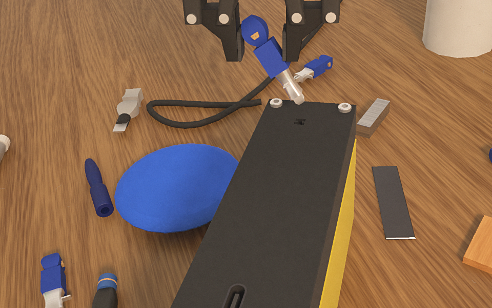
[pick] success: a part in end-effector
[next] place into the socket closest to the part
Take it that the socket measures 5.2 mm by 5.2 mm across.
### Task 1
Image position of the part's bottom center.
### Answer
(301, 102)
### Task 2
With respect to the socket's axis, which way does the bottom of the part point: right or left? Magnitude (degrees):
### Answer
right, 29 degrees
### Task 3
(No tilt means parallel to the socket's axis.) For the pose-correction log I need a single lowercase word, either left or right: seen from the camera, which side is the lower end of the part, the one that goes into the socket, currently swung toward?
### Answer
right
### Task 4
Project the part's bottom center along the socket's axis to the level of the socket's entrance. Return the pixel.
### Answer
(302, 121)
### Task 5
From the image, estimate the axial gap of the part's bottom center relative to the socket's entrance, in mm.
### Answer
11.6 mm
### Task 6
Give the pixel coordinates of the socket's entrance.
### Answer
(299, 121)
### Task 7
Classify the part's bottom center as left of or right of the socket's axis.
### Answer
right
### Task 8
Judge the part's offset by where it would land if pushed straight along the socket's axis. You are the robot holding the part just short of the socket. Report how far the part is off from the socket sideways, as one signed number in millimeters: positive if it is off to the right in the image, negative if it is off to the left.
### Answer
+1.4 mm
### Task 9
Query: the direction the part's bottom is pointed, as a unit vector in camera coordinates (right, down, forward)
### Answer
[0.56, 0.80, 0.23]
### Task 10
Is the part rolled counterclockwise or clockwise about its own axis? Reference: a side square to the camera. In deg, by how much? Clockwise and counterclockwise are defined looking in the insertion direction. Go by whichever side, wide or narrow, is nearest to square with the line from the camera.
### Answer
Can't tell exactly from this view: probably between 27 degrees clockwise and 20 degrees counterclockwise. A closer look or another angle would help.
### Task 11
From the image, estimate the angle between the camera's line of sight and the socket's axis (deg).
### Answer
55 degrees
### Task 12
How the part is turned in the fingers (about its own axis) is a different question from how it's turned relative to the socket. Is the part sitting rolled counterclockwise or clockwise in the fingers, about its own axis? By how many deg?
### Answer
Hard to tell from this view: somewhere between 23 degrees clockwise and 23 degrees counterclockwise. A closer look or another angle would help.
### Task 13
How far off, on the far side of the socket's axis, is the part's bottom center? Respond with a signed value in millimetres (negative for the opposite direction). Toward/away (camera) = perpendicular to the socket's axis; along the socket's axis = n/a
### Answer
-0.4
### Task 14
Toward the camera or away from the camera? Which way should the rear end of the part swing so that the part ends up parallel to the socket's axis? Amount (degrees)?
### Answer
toward, 19 degrees
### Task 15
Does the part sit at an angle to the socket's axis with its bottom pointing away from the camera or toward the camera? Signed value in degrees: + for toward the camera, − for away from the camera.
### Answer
19
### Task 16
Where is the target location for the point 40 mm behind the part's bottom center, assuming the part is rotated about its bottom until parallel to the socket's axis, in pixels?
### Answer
(298, 27)
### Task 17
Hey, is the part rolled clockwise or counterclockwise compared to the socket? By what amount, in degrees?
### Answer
Unclear from this view: somewhere between 1 degree clockwise and 45 degrees counterclockwise. A closer look or another angle would help.
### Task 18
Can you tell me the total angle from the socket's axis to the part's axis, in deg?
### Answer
35 degrees
